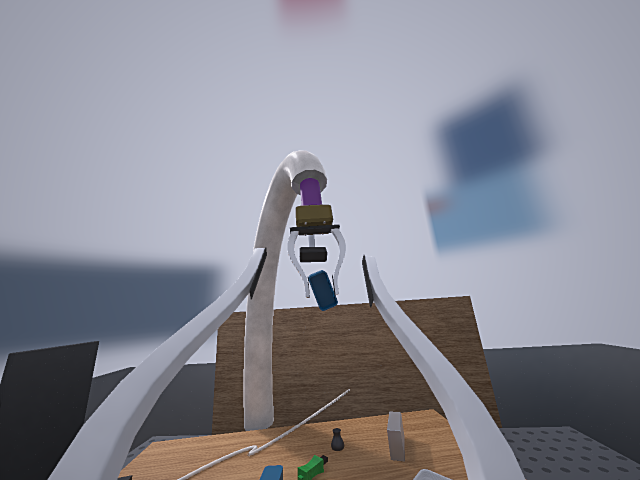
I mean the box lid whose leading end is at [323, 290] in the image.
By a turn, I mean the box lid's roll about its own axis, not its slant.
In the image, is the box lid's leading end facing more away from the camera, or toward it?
Toward

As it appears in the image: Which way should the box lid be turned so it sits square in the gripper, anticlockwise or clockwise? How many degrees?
Clockwise, 17°
